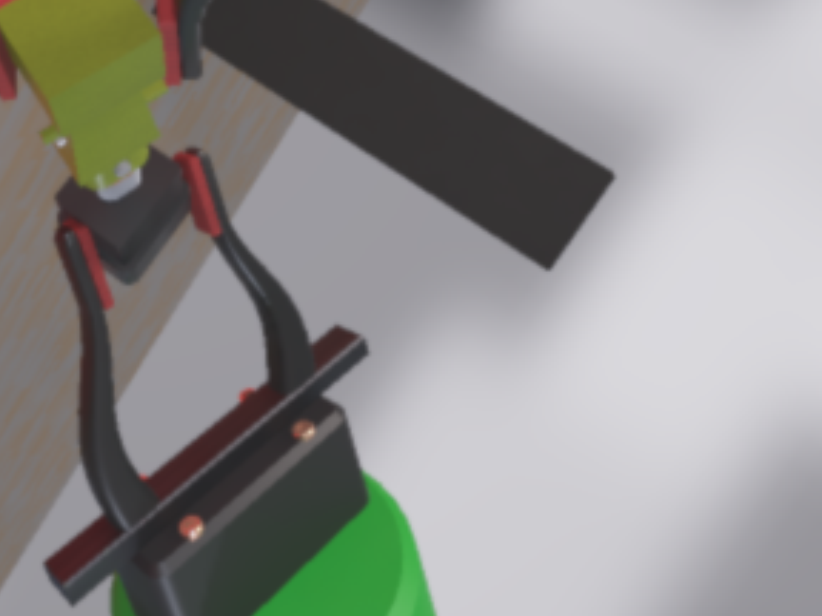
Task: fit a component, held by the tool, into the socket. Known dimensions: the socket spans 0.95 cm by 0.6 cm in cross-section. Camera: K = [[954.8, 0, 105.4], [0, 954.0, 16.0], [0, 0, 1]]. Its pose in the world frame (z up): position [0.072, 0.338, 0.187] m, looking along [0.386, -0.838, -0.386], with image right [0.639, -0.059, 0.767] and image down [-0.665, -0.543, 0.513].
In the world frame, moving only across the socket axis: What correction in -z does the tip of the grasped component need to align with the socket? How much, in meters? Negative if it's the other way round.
0.002

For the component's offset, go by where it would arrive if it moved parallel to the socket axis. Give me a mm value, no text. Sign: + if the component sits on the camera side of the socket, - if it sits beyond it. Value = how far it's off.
2

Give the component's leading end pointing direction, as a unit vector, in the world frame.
[0.08, -1.00, 0.00]

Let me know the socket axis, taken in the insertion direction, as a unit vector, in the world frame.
[0.08, -1.00, 0.00]

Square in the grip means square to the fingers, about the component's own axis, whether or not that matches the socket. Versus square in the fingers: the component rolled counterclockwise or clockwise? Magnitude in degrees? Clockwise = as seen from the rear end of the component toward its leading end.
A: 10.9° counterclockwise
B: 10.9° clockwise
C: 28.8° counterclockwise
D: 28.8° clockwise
C

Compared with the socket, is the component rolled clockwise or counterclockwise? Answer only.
Clockwise

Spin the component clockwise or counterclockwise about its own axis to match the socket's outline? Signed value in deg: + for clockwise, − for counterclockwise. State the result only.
-20.4

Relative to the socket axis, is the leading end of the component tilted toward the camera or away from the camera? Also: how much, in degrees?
0.0°

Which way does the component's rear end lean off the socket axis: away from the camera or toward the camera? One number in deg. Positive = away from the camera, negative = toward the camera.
0.0
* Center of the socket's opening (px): (117, 182)
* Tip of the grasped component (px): (118, 182)
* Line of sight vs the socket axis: 20.2°
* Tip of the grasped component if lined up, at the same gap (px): (114, 173)
